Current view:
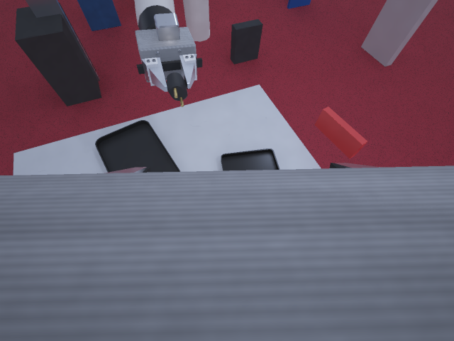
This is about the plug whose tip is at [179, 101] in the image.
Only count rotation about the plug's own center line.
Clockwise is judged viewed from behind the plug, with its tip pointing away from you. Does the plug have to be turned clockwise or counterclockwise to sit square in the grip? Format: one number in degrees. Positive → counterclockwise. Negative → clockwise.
22

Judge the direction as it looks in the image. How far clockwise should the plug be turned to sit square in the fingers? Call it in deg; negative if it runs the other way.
22
